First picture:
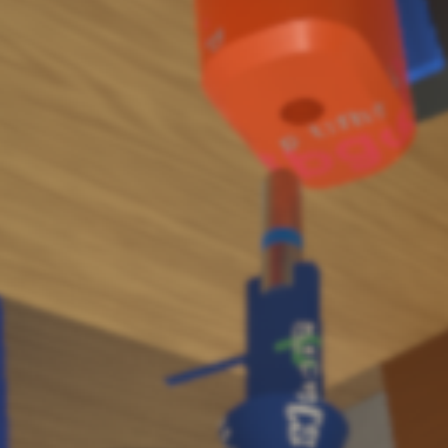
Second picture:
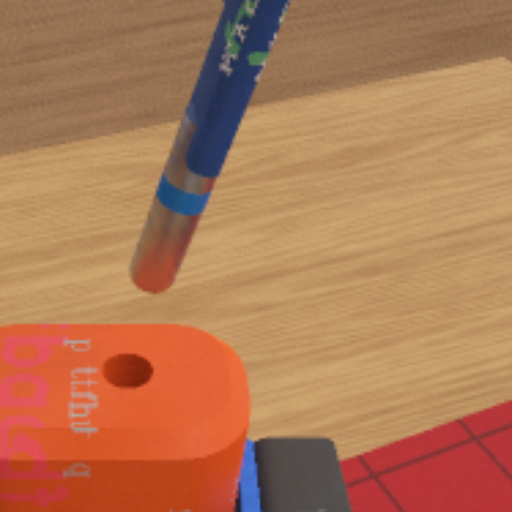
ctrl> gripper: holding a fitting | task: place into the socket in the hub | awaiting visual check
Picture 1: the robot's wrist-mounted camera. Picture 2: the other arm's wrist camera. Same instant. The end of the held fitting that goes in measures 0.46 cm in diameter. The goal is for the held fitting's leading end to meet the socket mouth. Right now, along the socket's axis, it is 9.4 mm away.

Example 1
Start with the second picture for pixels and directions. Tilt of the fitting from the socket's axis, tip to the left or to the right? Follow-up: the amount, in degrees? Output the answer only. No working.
15° left
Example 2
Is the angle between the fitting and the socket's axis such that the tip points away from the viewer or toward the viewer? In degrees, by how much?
0°
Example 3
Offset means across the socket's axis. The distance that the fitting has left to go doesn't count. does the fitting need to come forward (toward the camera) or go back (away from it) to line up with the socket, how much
forward, 3 mm
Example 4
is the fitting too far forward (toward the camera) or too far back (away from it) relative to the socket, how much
too far back, 3 mm
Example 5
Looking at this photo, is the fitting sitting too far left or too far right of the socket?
It's sitting too far right.
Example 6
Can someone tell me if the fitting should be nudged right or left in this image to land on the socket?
It should be nudged left.
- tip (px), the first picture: (281, 180)
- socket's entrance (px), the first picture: (301, 112)
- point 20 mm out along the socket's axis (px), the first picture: (320, 262)
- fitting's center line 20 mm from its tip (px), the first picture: (283, 315)
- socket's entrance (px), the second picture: (127, 370)
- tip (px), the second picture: (149, 280)
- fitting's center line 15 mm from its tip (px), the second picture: (200, 146)
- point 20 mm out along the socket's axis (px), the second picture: (133, 203)
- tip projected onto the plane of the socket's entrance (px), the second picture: (145, 352)
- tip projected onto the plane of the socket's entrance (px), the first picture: (273, 110)
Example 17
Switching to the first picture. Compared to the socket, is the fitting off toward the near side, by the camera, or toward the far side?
Toward the near side, 1 mm.
